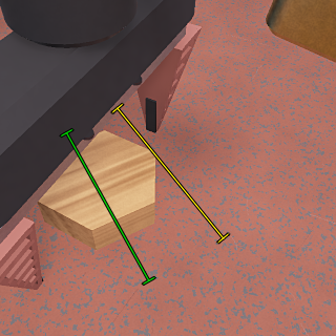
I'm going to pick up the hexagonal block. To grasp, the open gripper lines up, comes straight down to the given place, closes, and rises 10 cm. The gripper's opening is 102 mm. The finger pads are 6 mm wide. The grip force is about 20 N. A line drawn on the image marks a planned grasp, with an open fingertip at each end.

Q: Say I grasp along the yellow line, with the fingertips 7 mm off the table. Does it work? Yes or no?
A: No
